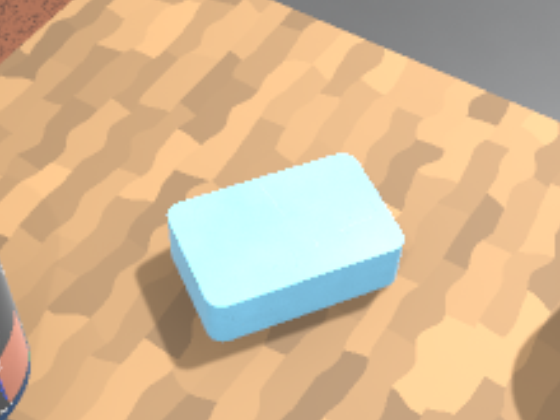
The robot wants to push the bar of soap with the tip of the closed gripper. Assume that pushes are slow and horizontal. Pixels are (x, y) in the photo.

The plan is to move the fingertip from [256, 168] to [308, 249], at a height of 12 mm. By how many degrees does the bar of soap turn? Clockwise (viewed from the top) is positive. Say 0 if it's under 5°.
27
